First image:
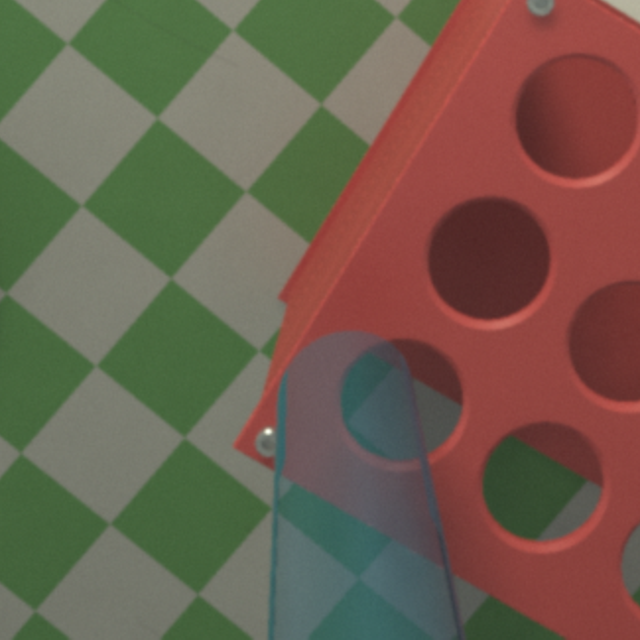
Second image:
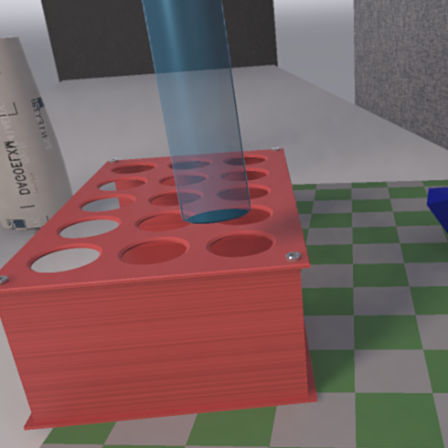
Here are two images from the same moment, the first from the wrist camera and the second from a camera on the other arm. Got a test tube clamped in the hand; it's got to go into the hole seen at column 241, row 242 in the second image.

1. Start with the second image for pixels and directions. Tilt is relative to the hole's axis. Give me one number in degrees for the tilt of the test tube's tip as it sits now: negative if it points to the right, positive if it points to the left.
-2.2°
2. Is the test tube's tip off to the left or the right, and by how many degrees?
The right, 2.2°
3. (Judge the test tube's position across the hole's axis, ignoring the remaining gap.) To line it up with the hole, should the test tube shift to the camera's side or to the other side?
the other side
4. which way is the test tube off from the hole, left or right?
left
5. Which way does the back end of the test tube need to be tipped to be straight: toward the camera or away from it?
The back end needs to be tipped toward the camera.
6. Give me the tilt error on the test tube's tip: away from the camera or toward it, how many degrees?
Toward the camera, 7.1°
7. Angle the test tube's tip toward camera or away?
away
